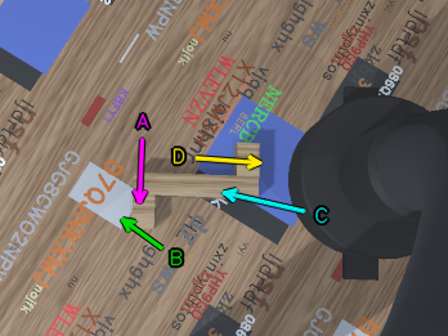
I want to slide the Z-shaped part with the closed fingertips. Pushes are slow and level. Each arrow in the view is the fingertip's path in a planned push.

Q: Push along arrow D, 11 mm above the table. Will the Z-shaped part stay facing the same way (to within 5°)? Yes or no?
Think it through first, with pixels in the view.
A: The push goes from (196, 158) to (259, 162).
In the view, it goes mostly right.
The center of mass is at (195, 186).
The push's line passes above the center of mass.
Pushing right, above the center of mass, turns it clockwise.
Answer: No
